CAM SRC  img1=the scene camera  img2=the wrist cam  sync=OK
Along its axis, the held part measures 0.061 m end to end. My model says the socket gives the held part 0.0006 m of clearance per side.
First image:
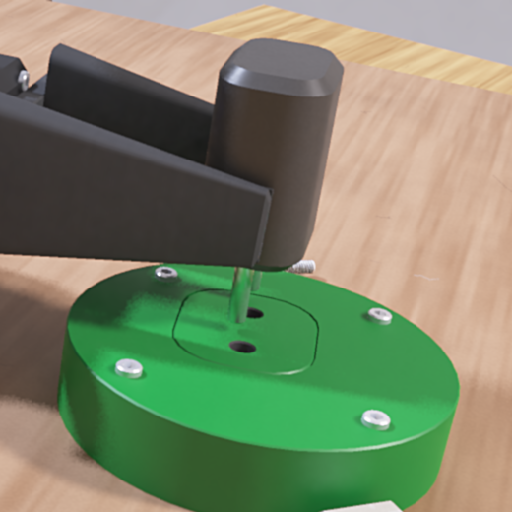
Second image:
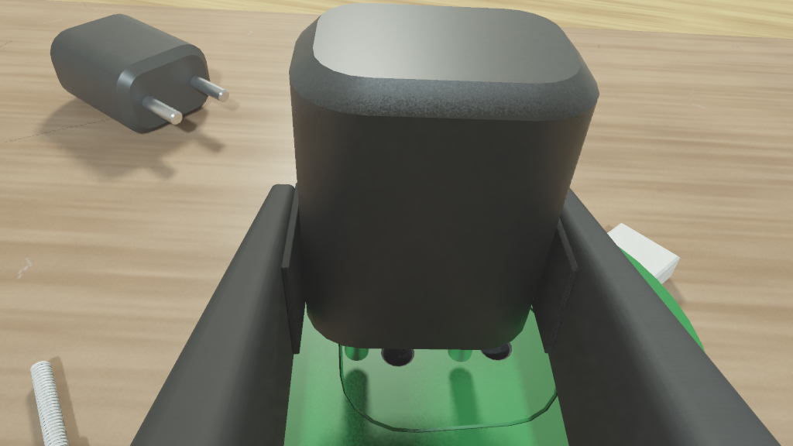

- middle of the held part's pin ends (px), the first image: x=243, y=304
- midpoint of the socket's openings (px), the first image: x=246, y=329
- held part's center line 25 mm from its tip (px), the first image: x=259, y=208
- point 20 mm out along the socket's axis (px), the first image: x=261, y=251
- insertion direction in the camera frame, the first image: [-0.11, 0.90, 0.42]
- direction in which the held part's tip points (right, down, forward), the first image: [-0.09, 0.90, 0.43]
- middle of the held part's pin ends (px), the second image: x=408, y=353
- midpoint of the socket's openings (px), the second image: x=447, y=349
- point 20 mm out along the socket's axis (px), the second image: x=458, y=277
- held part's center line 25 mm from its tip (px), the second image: x=419, y=257
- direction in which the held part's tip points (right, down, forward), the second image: [-0.05, 0.75, 0.66]
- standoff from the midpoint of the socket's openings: 2.5 mm
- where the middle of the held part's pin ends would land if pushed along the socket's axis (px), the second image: x=407, y=361
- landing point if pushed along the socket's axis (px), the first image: x=241, y=313
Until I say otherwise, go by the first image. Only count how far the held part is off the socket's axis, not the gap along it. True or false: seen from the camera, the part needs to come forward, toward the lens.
True
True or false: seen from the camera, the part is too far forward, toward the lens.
False
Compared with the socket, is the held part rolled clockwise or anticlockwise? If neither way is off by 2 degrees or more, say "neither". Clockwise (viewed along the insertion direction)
clockwise
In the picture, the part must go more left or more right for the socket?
More right
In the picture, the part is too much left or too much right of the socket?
Too much left
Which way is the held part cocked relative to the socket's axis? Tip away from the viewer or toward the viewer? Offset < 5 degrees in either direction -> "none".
none
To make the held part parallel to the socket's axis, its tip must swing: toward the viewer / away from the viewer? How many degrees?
1 degree toward
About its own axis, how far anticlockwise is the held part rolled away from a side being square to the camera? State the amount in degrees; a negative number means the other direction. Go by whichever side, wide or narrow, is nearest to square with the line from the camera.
-6
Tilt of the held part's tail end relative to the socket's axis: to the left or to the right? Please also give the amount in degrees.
1 degree left
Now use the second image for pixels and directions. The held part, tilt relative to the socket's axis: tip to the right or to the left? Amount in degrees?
1 degree left
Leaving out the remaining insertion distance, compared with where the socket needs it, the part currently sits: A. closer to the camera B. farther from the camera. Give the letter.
A
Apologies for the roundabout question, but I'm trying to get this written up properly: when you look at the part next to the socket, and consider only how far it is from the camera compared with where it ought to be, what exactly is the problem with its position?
It's too close to the camera
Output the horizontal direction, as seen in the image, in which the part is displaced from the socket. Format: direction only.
left
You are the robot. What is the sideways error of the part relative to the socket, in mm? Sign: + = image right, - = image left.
-7.1 mm
